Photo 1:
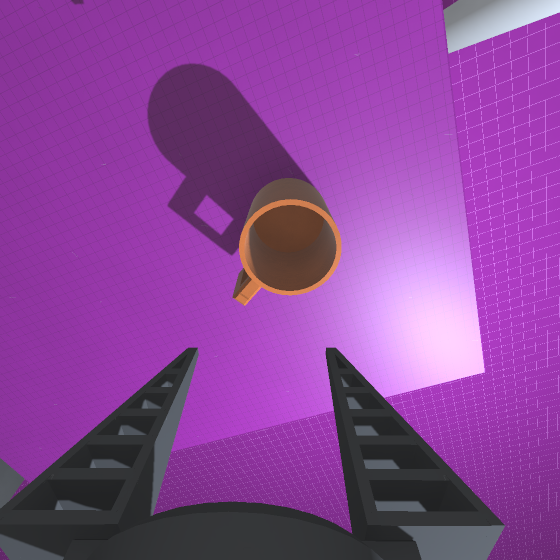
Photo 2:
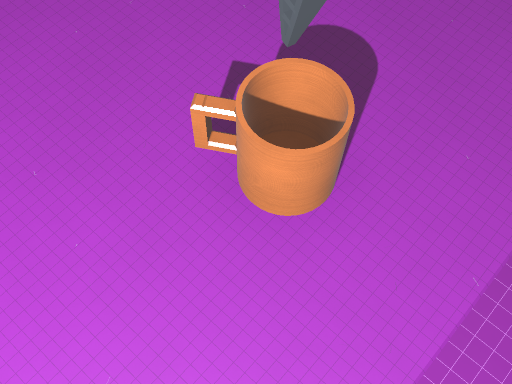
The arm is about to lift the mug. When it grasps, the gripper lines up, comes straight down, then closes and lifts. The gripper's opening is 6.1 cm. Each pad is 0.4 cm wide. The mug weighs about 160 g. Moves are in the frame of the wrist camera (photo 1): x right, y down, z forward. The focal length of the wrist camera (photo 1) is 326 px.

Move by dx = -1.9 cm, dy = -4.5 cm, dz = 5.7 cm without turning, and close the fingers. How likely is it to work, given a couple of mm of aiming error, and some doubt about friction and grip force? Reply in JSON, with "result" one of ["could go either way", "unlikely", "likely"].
{"result": "unlikely"}

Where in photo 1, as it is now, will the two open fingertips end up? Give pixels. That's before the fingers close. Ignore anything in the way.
(191, 263) and (284, 262)

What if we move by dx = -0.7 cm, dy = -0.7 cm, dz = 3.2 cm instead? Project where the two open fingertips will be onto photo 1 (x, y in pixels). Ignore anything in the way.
(200, 326) and (306, 326)
